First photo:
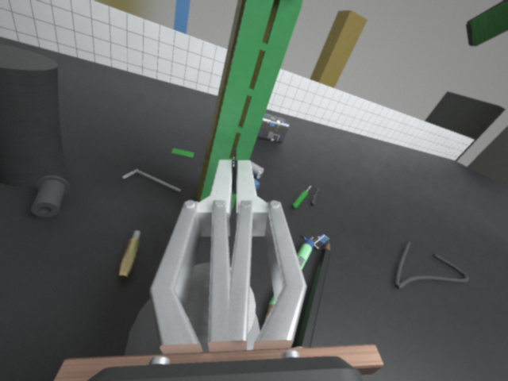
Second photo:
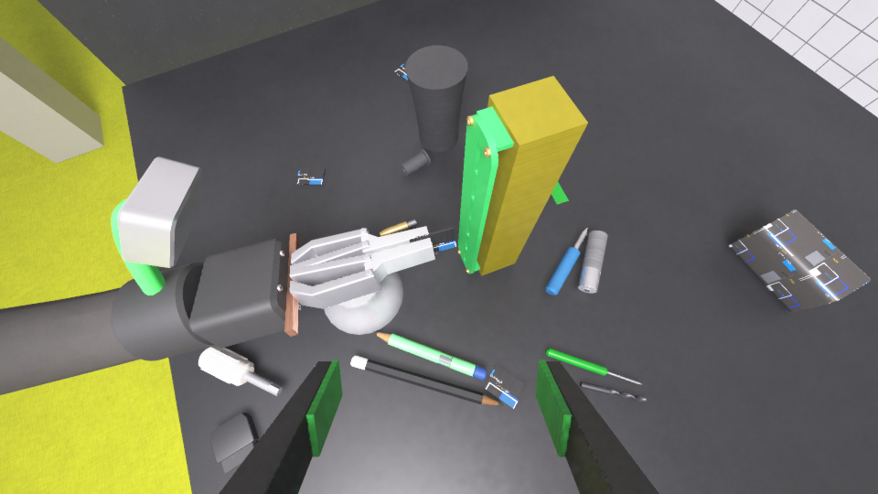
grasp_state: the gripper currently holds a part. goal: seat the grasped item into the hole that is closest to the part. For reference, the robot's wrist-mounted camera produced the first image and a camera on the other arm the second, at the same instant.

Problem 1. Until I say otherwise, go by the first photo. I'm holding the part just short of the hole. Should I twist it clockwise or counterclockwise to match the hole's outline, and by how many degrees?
Clockwise, 15 degrees.
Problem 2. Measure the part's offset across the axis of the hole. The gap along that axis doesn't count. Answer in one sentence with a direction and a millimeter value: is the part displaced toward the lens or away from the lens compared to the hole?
It is displaced 5 mm away from the lens.
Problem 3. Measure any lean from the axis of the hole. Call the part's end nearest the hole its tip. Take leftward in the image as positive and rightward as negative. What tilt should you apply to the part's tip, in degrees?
6°
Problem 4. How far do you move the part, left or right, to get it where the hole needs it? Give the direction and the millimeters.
1 mm right
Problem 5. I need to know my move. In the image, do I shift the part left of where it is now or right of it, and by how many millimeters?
Right of it, 1 mm
